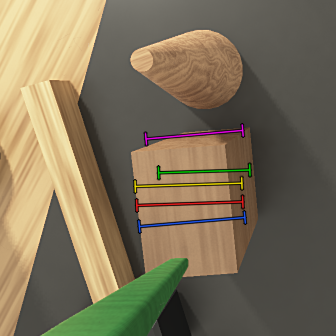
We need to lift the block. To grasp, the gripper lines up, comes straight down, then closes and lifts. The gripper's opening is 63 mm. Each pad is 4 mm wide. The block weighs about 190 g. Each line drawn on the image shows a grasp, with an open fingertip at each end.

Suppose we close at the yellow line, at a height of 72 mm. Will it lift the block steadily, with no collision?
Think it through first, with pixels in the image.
Open fingertips: [135, 186] and [241, 183]
Way in: clear.
The fingers overlap it by 10 mm from their tips.
Width at the pads: 52 mm
Once gripped, the pads press on it head-on.
Weight: about 190 g
Center of mass: [206, 191], 14 mm horizontally from the middle of where it's gripped
The pads can hold that.
Answer: Yes.
